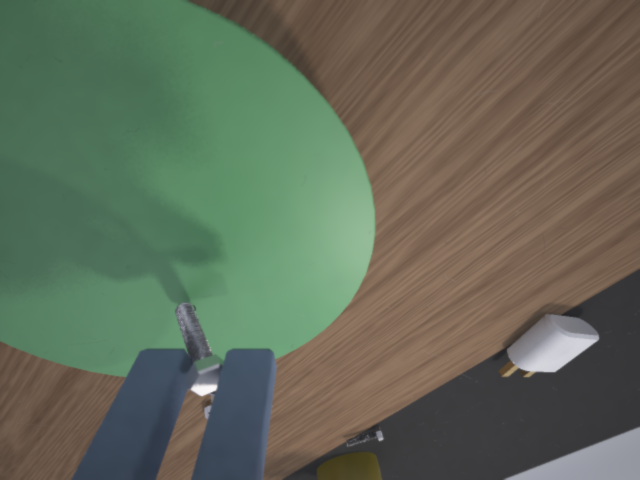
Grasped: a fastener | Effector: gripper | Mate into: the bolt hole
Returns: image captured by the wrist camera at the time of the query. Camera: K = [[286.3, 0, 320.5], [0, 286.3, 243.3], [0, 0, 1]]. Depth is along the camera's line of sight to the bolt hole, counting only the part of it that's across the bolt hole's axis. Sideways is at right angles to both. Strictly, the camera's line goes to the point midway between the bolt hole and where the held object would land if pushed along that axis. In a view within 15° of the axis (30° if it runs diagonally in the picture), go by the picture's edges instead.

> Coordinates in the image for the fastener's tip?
(184, 309)
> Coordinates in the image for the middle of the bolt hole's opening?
(186, 309)
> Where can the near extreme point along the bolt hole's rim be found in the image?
(187, 302)
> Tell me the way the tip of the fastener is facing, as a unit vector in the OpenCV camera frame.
[-0.55, -0.43, 0.71]
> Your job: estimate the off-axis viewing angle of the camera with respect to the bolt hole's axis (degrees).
49°
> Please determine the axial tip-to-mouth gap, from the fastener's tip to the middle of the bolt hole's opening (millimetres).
3 mm
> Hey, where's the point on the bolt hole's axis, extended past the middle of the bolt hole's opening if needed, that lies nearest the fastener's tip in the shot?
(184, 315)
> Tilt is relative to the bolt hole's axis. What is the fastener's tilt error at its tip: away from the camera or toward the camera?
The tip is off by 15° away from the camera.
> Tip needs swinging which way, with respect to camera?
Toward the camera.
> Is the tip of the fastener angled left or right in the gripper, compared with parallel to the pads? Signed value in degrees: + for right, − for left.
-34
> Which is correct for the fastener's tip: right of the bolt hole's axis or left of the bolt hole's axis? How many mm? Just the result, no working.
Left, 1 mm
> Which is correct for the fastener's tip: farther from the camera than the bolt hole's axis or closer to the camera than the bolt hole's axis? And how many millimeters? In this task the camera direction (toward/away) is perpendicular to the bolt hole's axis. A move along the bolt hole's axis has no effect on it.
Closer, 3 mm
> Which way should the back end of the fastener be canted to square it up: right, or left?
It should be canted left.
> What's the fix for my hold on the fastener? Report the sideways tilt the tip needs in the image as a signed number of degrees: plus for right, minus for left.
20°
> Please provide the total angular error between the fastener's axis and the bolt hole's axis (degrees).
25°
